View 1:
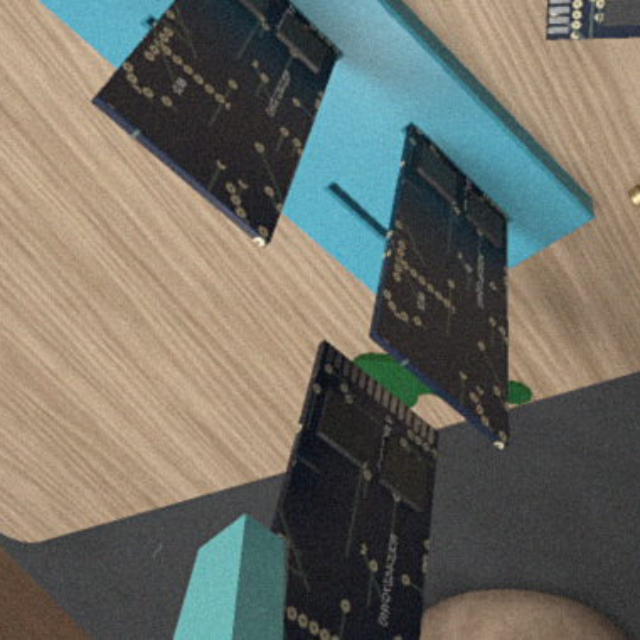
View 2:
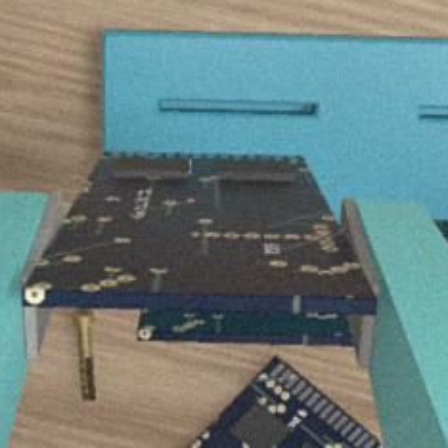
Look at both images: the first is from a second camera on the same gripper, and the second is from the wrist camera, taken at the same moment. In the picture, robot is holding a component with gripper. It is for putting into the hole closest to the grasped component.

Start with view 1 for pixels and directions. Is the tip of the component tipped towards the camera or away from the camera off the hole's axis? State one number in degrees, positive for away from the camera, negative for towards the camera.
-1
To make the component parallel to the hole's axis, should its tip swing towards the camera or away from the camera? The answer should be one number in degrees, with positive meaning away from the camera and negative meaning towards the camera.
1
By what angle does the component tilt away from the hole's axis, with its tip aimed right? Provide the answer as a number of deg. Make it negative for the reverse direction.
1
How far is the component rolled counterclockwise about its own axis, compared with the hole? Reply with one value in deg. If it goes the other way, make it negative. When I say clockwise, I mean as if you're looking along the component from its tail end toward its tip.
0
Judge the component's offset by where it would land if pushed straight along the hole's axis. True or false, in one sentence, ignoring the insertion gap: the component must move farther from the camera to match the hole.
False, it must not move farther from the camera.
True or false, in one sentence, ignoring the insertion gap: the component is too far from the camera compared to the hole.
True, it is too far from the camera.
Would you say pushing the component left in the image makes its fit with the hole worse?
No
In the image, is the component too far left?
No
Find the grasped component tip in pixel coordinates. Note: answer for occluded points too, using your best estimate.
[381, 388]
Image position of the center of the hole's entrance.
[379, 230]
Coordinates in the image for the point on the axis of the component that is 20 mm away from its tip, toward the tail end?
[365, 482]
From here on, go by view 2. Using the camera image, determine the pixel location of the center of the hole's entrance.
[237, 108]
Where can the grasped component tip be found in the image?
[203, 158]
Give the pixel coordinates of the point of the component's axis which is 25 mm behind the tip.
[202, 195]
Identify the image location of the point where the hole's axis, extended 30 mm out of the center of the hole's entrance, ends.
[243, 137]
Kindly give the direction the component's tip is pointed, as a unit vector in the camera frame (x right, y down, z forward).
[0.01, -0.17, 0.99]
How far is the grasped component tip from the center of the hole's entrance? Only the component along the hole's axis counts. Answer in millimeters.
41.6 mm
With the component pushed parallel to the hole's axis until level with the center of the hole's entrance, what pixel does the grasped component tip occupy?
[204, 113]
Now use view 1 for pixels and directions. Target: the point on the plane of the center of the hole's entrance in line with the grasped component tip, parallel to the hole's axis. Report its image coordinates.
[403, 246]
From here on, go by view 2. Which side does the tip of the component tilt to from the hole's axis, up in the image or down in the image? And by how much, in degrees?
1 deg down
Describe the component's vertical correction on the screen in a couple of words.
Move it up
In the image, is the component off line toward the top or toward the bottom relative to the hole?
Toward the bottom
